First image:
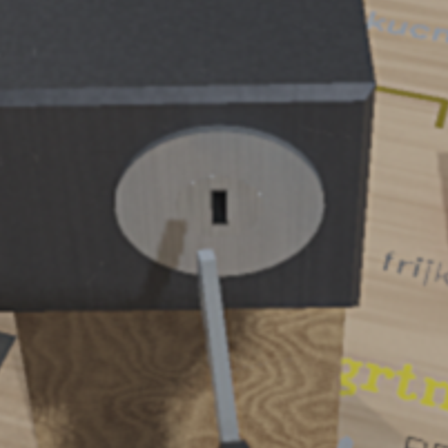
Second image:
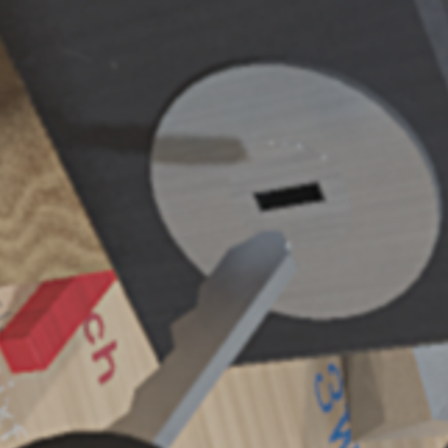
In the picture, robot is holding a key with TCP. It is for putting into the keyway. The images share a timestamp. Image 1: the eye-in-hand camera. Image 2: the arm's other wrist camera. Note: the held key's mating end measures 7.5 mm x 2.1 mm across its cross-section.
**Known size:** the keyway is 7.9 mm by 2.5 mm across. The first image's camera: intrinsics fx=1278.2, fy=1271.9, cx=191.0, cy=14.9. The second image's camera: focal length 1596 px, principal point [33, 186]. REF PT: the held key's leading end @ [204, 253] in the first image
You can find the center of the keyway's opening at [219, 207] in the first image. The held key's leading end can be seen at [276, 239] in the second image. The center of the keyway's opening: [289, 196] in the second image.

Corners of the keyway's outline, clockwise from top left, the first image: [210, 189], [227, 189], [228, 225], [211, 225]
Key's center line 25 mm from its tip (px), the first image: [226, 424]
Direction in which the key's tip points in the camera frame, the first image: [-0.11, -0.78, 0.61]
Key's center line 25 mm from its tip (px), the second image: [145, 418]
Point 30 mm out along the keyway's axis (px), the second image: [188, 366]
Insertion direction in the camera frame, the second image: [0.43, -0.52, 0.74]
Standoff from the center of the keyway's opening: 12.5 mm
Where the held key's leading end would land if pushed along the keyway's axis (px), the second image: [314, 174]
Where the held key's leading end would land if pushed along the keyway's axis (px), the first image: [204, 190]

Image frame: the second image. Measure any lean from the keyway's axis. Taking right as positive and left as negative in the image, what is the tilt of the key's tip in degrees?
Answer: 5°

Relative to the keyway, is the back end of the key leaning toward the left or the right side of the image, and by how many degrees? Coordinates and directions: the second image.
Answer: Toward the left side, 5 degrees

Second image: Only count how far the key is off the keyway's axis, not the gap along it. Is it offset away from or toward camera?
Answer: Toward

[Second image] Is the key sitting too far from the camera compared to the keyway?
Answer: No

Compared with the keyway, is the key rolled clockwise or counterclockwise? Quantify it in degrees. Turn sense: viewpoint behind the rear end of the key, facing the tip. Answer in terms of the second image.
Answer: Clockwise, 3°

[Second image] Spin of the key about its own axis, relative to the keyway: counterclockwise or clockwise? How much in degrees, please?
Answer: Clockwise, 3°

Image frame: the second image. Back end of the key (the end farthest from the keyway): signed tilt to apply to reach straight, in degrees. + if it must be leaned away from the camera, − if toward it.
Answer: -15°

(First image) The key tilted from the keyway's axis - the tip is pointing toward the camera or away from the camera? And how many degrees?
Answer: Toward, 14°

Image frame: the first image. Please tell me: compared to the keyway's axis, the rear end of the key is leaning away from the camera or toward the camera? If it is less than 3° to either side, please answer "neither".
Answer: Away

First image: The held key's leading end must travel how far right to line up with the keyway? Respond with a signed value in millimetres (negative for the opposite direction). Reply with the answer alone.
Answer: 2.2

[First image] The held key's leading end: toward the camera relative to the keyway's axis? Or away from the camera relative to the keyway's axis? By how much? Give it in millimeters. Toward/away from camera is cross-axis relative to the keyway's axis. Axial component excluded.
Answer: Toward, 3.8 mm

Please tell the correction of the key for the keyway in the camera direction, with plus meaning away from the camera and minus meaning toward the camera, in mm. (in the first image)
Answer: +3.8 mm
